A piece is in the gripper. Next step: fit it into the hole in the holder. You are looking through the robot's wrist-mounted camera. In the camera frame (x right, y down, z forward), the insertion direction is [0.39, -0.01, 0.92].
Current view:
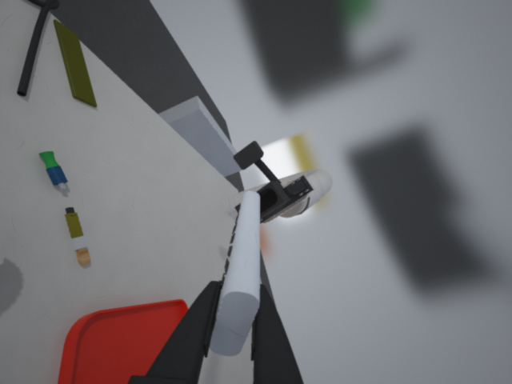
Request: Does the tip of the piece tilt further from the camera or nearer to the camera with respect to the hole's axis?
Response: further

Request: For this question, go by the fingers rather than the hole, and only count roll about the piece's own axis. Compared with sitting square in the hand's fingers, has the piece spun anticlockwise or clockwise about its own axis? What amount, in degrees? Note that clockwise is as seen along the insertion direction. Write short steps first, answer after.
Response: Across its tip, its midline runs from (238,209) to (255,213)
Square in the fingers, that would run from (238,211) to (255,212)
So it's rolled about 12° clockwise
So: 12 degrees clockwise

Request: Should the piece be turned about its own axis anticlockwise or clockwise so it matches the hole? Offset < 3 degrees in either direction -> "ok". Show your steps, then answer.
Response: Across its tip, its midline runs from (238,209) to (255,213)
Matched to the hole, that would run from (241,205) to (252,217)
So it's rolled about 36° anticlockwise
So: clockwise

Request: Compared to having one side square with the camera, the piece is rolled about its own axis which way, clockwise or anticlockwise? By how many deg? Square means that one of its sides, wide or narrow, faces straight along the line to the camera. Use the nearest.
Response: 8 degrees clockwise

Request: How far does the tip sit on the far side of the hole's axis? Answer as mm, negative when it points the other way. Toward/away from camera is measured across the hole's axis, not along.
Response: -1.0

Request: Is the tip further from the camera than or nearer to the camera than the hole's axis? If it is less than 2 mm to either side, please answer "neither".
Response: neither

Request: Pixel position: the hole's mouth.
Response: (258,204)

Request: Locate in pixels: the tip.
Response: (247,211)

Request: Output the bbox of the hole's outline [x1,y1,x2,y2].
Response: [240, 188, 277, 220]

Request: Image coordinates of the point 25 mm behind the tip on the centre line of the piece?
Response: (245,228)

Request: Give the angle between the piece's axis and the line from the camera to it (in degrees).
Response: 29

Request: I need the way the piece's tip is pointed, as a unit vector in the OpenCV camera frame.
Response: [0.03, -0.36, 0.93]

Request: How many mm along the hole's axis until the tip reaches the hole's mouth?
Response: Hard to tell from this far: about 12 to 33 mm. A closer look would settle it.

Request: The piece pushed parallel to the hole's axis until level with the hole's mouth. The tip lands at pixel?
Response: (259,207)
